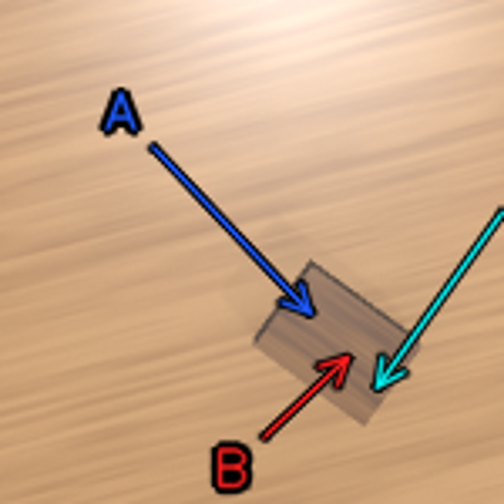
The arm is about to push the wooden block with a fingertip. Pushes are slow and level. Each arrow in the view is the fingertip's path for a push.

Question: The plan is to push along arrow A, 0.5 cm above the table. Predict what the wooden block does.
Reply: It slides along with almost no turn.
